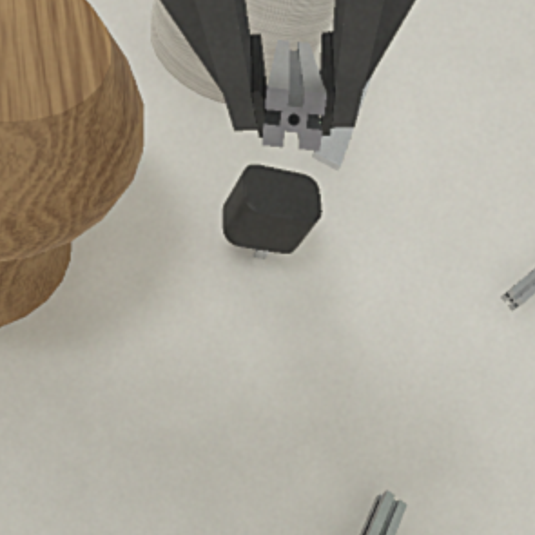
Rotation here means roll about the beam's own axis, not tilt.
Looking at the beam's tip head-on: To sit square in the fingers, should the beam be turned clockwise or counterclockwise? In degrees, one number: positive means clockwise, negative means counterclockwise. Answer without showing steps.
8
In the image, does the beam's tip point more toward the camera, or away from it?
away
